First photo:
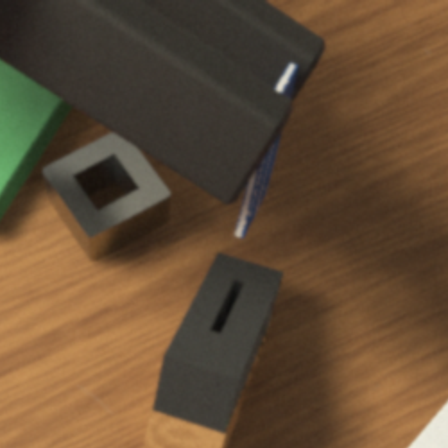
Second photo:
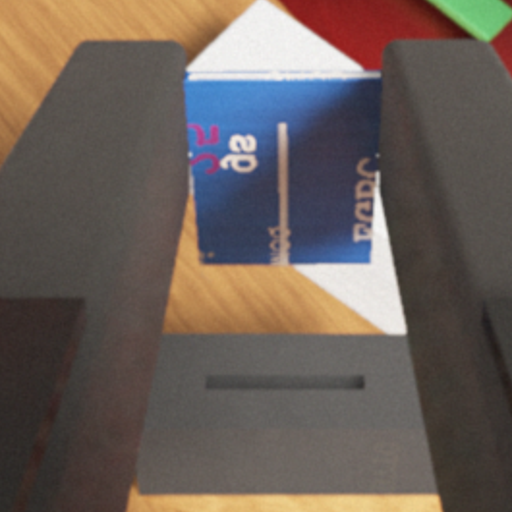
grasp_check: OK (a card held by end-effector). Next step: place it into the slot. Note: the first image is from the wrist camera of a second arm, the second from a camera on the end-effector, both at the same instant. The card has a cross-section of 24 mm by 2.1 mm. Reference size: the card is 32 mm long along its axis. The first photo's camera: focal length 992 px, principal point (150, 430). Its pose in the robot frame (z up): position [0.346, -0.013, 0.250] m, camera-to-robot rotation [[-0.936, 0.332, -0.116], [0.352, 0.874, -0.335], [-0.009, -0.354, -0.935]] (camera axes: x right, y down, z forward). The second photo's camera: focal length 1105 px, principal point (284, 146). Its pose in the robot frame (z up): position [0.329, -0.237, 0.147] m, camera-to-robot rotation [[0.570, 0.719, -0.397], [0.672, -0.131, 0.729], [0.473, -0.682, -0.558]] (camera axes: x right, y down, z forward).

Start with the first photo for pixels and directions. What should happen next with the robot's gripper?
It's lined up and straight, so push it straight in.
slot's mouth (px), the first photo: (227, 305)
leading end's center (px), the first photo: (250, 214)
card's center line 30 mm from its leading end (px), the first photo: (281, 91)
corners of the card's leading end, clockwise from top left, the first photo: (258, 191), (266, 193), (243, 239), (234, 236)
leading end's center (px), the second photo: (285, 260)
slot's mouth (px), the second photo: (285, 382)
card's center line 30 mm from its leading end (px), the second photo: (283, 87)
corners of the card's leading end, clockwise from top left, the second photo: (199, 256), (370, 255), (371, 265), (198, 266)
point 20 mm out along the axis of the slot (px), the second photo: (285, 293)
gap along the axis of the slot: 0.0265 m
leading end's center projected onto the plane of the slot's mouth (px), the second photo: (285, 381)
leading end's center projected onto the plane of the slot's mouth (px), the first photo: (228, 305)
